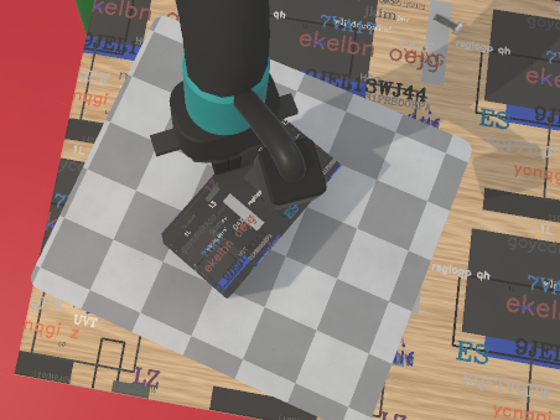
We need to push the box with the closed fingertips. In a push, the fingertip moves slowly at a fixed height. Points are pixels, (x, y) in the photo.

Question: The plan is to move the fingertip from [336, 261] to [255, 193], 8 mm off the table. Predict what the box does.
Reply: It slides, and turns counterclockwise by about 20° (seen from above).
